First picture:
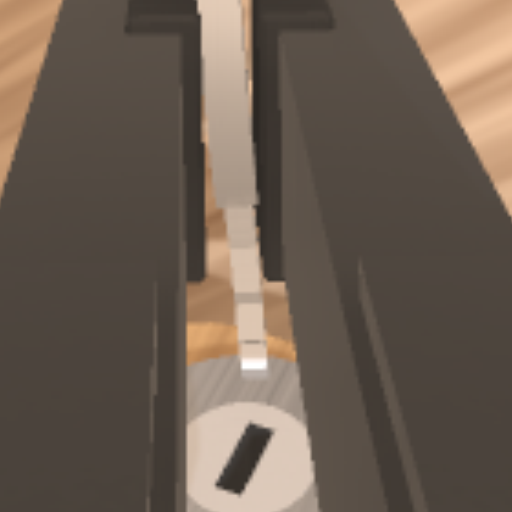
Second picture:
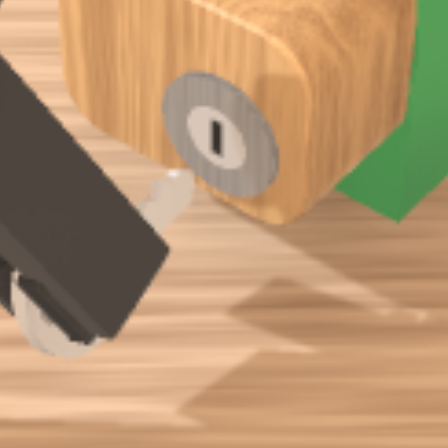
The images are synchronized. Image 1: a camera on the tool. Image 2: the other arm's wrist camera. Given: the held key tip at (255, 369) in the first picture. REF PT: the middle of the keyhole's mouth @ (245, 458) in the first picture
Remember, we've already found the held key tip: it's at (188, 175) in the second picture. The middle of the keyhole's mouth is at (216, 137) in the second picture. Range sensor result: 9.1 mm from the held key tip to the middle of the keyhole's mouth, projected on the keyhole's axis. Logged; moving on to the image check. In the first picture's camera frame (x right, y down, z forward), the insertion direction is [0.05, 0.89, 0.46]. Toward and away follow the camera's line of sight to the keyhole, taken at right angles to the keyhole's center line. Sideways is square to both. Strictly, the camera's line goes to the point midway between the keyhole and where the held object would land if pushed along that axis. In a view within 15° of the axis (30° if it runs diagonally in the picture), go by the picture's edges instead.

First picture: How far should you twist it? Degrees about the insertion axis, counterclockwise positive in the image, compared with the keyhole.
-25.6

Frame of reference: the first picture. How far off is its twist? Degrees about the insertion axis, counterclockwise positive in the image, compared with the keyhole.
+25.6

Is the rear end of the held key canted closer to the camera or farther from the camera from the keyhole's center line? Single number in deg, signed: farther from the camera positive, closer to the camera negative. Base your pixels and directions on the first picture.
1.3

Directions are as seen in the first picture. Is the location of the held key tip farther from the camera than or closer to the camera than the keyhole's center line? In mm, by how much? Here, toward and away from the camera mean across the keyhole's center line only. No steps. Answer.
3.1 mm farther

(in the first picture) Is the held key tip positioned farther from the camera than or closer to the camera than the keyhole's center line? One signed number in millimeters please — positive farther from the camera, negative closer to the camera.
3.1

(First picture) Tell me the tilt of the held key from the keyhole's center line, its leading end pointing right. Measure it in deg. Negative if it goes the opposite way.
2.6

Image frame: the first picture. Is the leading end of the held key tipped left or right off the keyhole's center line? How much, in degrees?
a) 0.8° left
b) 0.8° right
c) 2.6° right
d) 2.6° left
c
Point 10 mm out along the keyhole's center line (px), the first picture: (242, 386)
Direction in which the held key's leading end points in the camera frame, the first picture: [0.09, 0.89, 0.44]
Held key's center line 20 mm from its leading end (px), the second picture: (125, 234)
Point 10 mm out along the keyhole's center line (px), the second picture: (184, 164)
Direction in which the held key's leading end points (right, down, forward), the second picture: [0.60, -0.53, 0.61]
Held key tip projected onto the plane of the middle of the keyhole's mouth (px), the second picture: (216, 150)
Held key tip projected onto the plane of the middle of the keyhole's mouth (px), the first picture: (257, 433)
